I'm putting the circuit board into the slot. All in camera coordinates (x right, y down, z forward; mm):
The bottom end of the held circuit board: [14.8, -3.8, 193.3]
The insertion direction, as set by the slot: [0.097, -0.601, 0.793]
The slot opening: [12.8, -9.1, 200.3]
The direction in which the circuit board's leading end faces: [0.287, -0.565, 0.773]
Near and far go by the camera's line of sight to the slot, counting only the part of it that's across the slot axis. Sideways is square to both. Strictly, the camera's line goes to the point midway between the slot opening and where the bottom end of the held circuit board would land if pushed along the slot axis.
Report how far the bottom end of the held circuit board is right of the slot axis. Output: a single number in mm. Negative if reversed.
2.8

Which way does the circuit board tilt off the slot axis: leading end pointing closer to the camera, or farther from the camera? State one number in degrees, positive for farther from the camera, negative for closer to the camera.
1

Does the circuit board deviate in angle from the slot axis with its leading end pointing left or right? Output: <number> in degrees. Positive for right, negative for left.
11
